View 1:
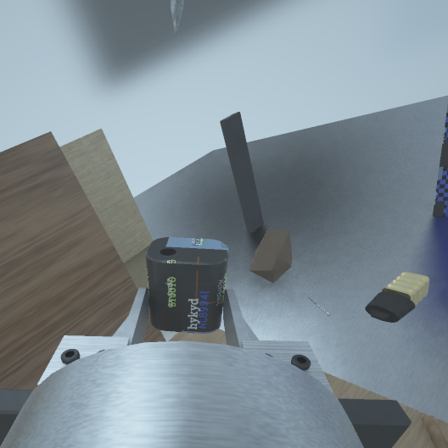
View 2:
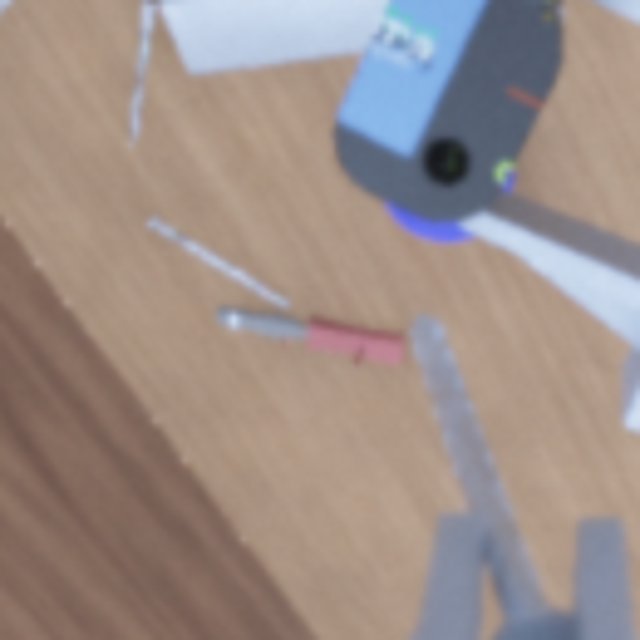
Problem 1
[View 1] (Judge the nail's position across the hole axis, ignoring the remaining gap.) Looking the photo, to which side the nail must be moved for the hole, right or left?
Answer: Left
